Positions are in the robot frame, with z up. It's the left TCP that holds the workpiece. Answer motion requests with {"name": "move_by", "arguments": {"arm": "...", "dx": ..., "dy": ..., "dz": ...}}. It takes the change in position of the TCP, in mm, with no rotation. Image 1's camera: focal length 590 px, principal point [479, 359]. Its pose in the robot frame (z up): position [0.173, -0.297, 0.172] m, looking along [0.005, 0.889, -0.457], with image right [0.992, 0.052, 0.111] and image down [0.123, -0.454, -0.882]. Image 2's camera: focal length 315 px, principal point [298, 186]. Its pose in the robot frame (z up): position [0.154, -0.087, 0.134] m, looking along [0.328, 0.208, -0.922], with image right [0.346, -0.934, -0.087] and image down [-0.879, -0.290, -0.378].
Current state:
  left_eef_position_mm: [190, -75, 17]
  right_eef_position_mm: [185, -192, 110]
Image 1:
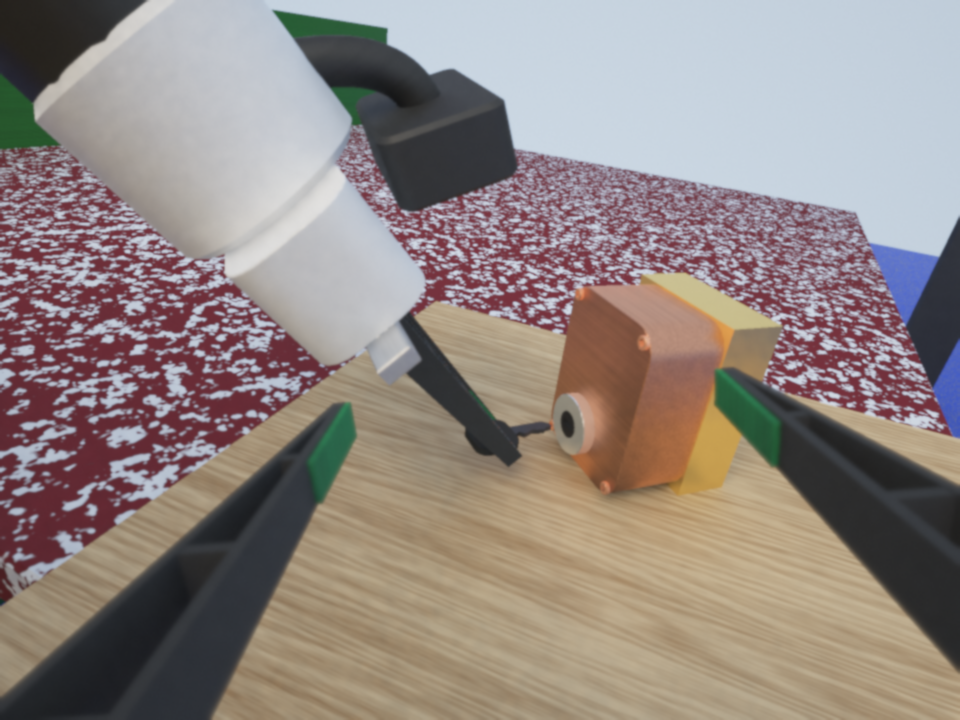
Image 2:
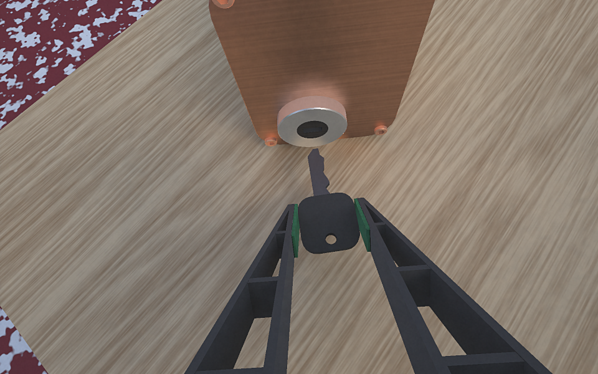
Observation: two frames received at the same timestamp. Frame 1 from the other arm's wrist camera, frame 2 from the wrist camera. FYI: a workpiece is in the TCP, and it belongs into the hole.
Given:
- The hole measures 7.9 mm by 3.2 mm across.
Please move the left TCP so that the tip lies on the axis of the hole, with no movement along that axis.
{"name": "move_by", "arguments": {"arm": "left", "dx": 0, "dy": 0, "dz": 0}}
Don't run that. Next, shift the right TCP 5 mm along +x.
{"name": "move_by", "arguments": {"arm": "right", "dx": 5, "dy": 0, "dz": 0}}
